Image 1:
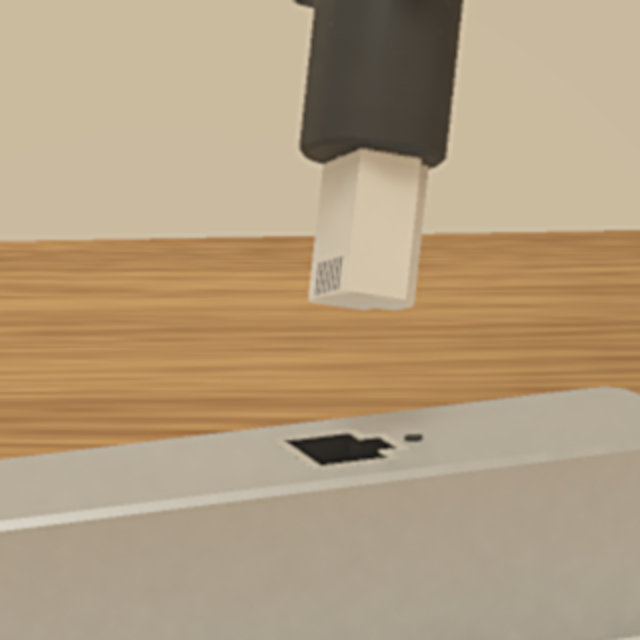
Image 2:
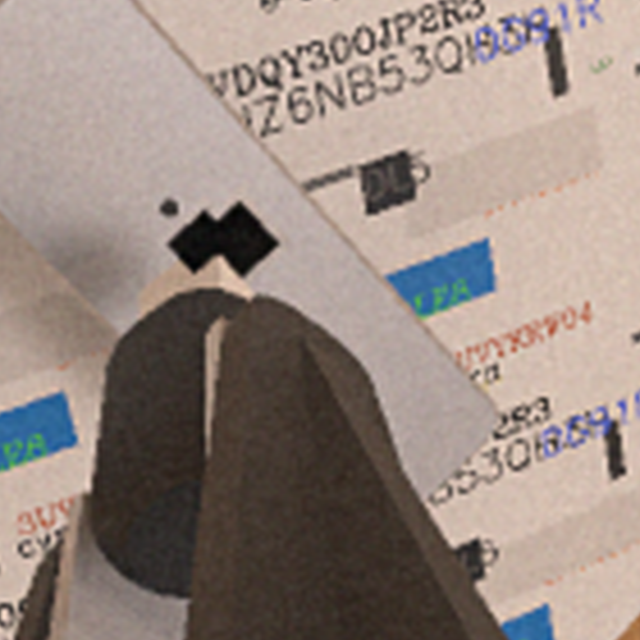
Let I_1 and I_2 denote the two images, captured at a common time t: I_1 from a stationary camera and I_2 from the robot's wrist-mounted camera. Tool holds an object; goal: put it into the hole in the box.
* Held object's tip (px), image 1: [356, 302]
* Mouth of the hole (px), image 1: [335, 449]
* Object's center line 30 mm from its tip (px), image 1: [386, 17]
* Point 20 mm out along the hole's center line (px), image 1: [327, 257]
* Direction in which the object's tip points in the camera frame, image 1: [-0.11, 0.99, -0.01]
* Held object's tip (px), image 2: [196, 314]
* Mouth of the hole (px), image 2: [219, 261]
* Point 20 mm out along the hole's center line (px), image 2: [290, 325]
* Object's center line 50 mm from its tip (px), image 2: [195, 538]
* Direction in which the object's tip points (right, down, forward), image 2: [0.00, -0.18, 0.98]
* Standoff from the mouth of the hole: 14.0 mm
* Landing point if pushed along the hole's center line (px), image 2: [151, 269]
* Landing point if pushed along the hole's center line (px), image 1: [361, 432]
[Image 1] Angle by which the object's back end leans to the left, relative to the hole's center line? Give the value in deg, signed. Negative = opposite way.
-8.5
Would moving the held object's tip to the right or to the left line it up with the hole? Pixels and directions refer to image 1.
Left
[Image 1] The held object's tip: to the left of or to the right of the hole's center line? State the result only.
Right
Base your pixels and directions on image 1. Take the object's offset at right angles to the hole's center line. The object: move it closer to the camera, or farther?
Closer
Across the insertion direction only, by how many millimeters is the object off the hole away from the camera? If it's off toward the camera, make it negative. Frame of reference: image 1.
+7.0 mm
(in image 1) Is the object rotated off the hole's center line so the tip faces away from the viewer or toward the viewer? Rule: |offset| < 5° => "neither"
Toward
